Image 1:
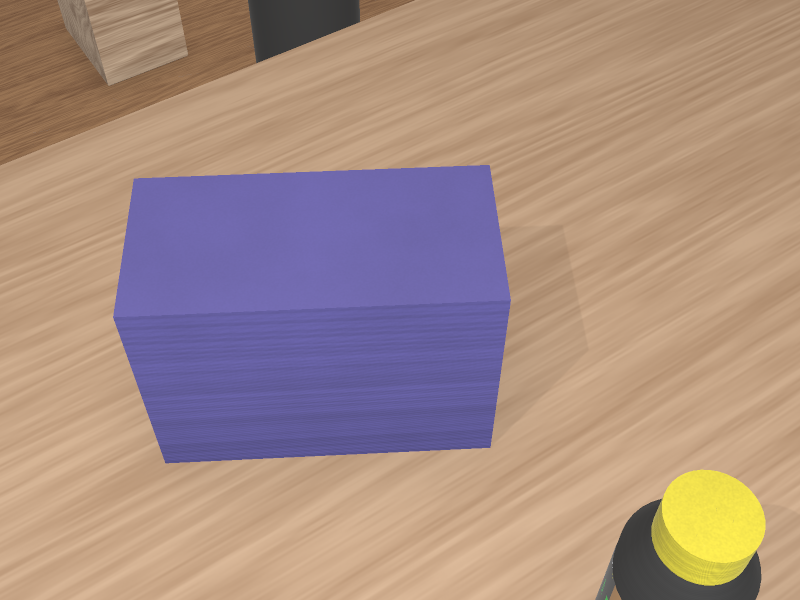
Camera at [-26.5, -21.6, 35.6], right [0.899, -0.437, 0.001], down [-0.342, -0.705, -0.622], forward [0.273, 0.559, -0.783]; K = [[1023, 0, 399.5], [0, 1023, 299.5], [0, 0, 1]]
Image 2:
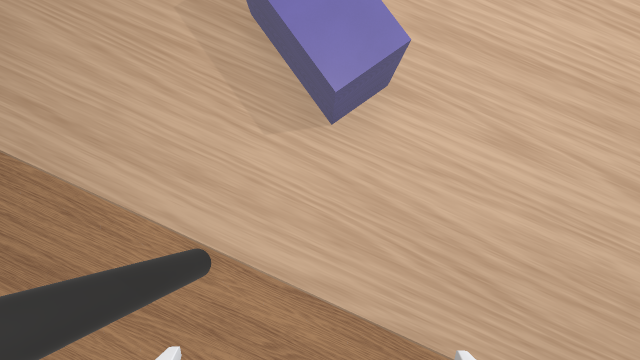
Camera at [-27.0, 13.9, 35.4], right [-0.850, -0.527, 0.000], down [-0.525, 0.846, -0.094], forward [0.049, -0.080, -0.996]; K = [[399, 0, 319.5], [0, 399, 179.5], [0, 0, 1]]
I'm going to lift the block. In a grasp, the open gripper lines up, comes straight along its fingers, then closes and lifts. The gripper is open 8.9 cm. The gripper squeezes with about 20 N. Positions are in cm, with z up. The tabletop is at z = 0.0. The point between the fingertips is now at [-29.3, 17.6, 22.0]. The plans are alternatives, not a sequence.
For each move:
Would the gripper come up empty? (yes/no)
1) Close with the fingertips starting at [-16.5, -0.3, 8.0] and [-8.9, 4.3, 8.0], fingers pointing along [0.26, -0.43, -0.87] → yes
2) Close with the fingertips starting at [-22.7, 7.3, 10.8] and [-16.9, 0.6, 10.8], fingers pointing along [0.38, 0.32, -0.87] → yes
